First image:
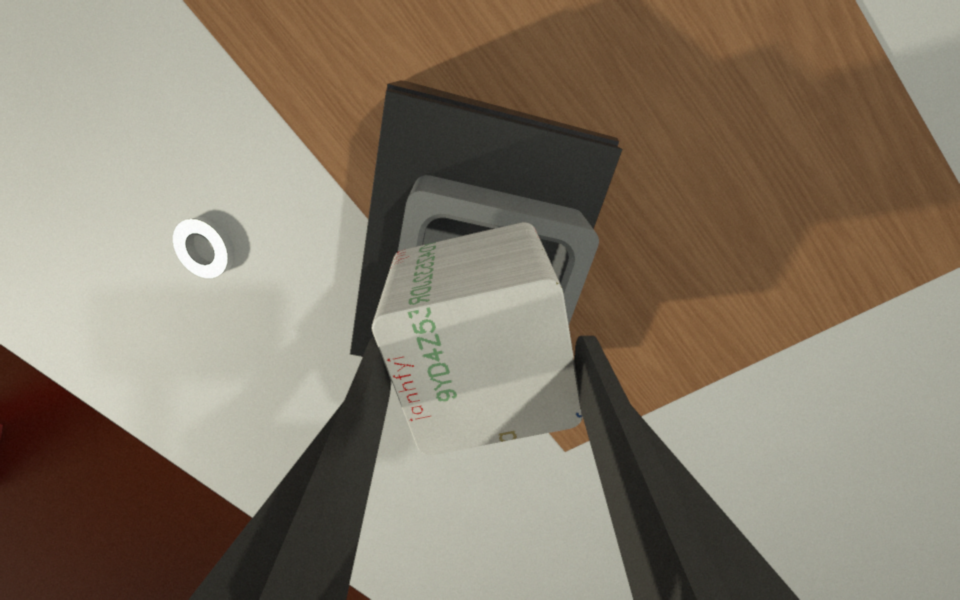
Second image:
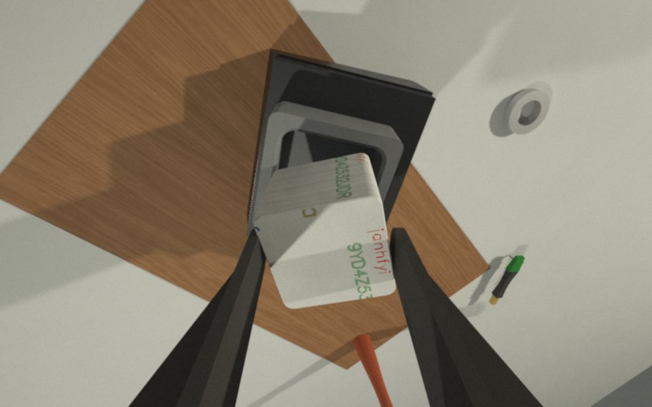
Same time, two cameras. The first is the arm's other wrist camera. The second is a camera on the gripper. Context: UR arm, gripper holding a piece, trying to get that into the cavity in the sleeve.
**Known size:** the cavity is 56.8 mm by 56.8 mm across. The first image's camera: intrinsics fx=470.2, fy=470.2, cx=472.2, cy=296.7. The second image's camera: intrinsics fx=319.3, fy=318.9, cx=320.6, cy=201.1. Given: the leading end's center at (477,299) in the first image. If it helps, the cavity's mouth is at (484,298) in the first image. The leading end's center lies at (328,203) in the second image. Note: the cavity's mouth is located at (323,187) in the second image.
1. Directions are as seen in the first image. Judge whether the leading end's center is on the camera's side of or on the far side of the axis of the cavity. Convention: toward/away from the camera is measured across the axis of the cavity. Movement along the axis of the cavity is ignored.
Camera's side
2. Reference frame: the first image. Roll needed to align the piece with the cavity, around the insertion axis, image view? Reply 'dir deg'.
cw 26
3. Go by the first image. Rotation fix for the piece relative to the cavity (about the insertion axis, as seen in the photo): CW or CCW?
CW
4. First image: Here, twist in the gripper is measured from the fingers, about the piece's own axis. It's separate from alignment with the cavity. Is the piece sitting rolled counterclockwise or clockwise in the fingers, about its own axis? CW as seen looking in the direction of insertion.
Counterclockwise
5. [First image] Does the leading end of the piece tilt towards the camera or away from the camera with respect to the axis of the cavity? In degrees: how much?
0°
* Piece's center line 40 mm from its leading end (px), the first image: (482,361)
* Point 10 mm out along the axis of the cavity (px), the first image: (485,310)
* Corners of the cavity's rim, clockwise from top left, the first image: (427,215), (574,248), (532,368), (402,343)
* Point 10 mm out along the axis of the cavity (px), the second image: (323,195)
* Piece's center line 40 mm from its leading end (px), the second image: (328,247)
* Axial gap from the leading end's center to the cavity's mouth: 11 mm
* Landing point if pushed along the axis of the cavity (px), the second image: (328,194)
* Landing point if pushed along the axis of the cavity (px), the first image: (477,287)
